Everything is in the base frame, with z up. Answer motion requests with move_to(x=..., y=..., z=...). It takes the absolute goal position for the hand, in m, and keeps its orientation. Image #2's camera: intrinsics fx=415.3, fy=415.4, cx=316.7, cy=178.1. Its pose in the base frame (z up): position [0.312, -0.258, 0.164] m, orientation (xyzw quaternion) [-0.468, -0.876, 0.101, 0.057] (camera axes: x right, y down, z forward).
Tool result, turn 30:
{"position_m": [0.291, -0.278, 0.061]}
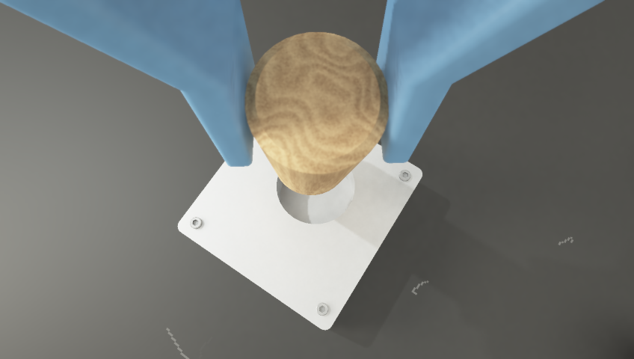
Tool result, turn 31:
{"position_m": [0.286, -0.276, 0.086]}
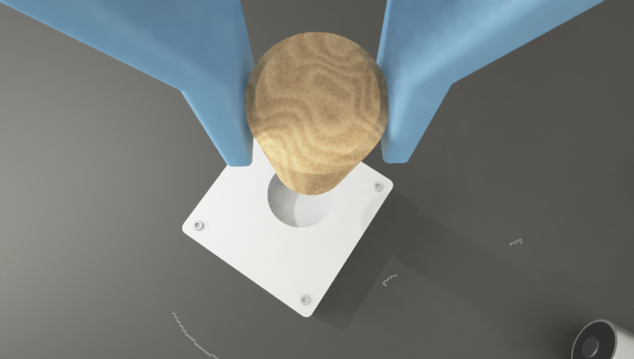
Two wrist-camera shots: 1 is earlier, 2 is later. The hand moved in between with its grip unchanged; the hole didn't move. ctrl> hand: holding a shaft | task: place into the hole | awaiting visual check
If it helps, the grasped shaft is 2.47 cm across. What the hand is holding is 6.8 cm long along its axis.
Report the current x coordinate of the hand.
0.286
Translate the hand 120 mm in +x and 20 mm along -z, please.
move_to(x=0.406, y=-0.276, z=0.066)
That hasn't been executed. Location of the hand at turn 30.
[0.291, -0.278, 0.061]
